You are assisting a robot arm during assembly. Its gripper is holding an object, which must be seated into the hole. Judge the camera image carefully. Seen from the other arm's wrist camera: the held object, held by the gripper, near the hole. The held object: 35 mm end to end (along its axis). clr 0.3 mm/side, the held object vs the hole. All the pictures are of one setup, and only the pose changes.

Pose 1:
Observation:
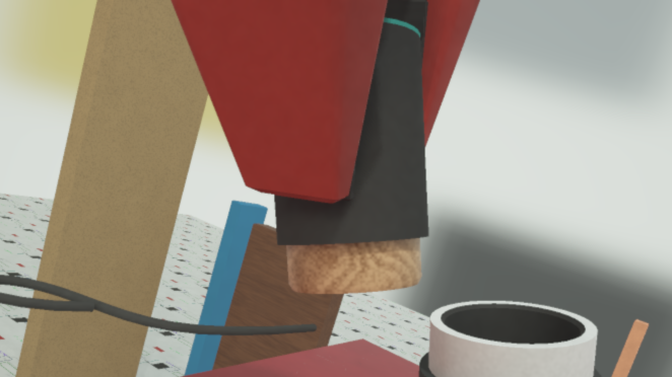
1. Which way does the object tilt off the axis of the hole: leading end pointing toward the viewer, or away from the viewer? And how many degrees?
Toward, 6°

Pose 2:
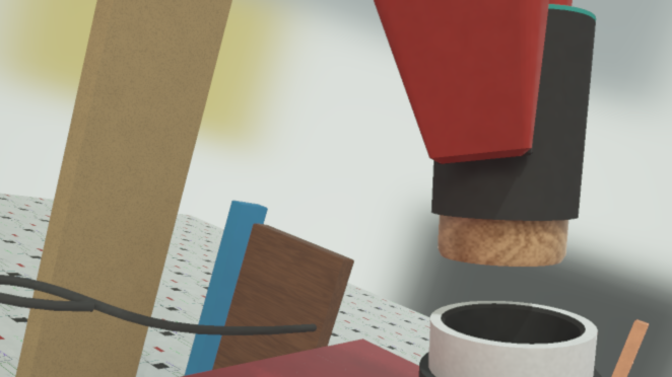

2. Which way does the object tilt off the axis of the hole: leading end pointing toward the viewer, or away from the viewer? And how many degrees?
Toward, 2°

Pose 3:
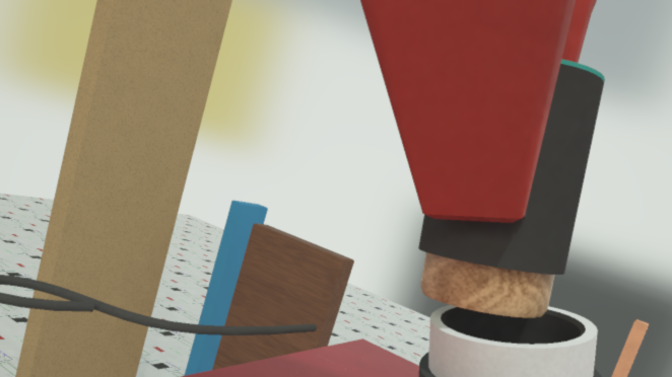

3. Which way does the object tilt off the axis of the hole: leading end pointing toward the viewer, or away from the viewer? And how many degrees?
Toward, 6°

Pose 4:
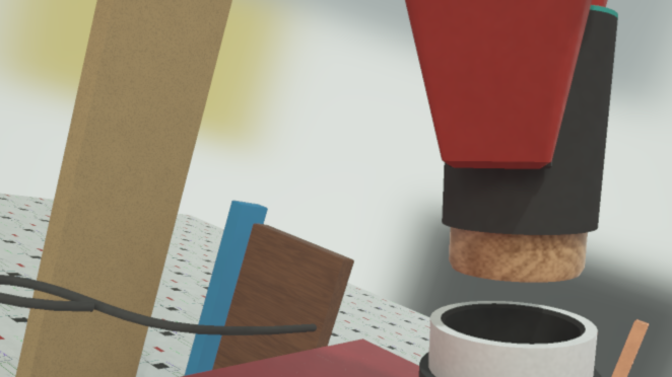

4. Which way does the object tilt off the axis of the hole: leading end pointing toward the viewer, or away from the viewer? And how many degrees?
0°
